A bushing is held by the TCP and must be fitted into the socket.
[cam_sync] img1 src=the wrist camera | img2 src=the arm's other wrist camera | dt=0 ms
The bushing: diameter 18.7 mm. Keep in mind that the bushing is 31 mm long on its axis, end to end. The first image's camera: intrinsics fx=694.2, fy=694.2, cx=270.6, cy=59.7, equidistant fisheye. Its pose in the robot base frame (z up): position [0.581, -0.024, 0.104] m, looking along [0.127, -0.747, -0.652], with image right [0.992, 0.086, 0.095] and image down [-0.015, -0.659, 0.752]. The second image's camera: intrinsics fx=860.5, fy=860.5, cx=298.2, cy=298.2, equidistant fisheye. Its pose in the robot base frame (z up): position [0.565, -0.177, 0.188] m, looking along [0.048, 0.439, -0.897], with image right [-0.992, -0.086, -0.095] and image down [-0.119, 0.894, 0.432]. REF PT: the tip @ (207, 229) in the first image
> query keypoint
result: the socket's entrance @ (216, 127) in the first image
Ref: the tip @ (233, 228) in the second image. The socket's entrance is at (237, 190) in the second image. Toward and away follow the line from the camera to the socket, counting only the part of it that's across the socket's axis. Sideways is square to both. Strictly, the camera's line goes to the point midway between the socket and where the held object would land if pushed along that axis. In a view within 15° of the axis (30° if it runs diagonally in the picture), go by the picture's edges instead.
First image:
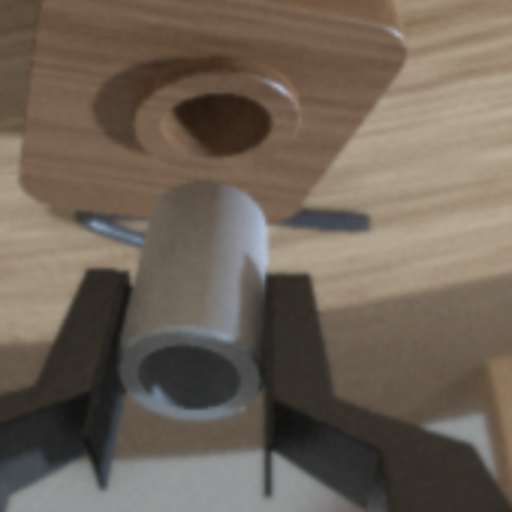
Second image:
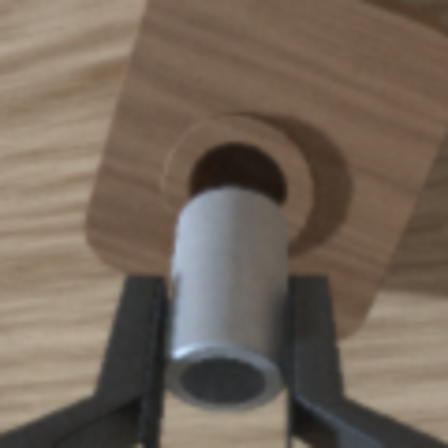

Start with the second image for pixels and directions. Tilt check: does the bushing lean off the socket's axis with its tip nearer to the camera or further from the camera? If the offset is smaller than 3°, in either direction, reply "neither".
nearer

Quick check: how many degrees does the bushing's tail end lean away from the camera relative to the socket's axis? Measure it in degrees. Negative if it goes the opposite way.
21.0

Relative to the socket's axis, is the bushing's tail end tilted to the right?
yes

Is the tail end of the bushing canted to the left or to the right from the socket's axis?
right

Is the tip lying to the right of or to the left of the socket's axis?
right

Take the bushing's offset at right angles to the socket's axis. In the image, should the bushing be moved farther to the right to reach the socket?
No
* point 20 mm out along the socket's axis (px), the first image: (223, 228)
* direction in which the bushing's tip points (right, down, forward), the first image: [0.00, -0.40, 0.91]
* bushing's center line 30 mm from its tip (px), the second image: (223, 375)
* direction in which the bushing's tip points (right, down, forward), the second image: [0.00, -0.78, 0.63]
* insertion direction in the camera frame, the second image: [0.10, -0.43, 0.90]
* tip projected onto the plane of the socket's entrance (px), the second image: (250, 191)
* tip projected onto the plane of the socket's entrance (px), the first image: (202, 128)
